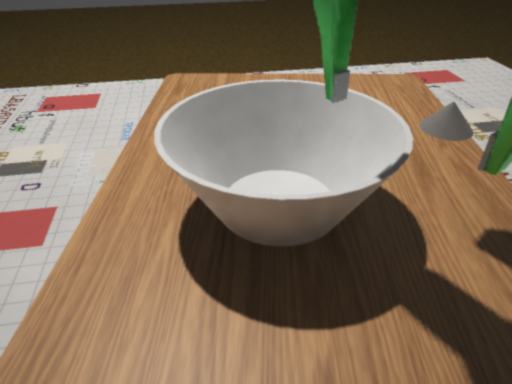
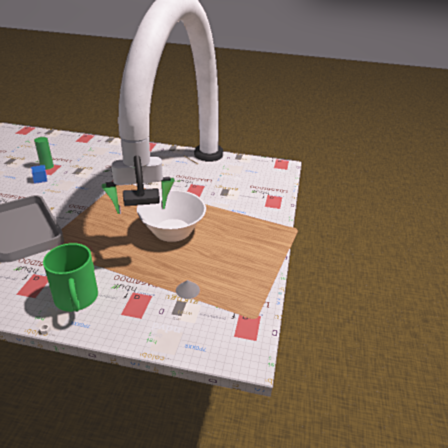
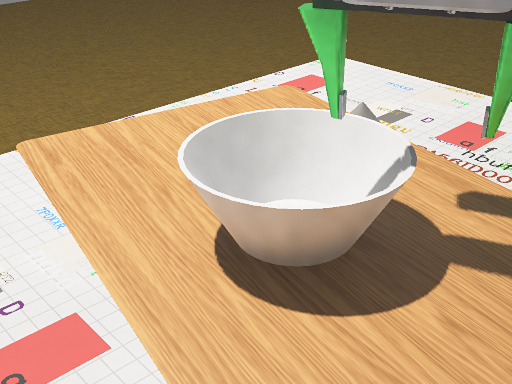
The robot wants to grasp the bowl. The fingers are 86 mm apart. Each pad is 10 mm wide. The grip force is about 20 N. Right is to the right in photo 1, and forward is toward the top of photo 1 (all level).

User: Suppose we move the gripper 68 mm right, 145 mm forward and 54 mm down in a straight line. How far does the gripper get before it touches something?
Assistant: About 55 mm
